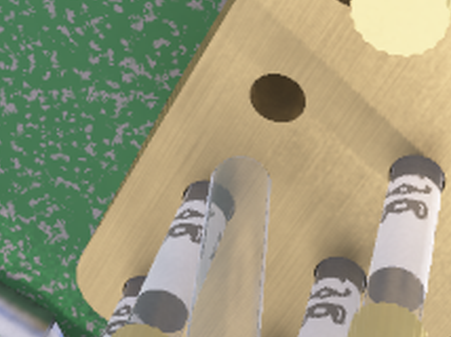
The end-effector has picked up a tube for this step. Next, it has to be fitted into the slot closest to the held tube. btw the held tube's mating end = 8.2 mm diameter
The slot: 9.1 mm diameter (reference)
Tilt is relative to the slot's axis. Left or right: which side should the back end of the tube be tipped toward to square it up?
Left
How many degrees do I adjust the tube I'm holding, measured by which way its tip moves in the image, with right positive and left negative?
9°
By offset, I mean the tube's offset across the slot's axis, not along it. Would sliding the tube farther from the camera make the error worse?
No
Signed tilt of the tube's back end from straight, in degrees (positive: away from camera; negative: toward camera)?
-7°
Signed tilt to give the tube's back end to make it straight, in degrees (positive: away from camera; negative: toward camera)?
+7°
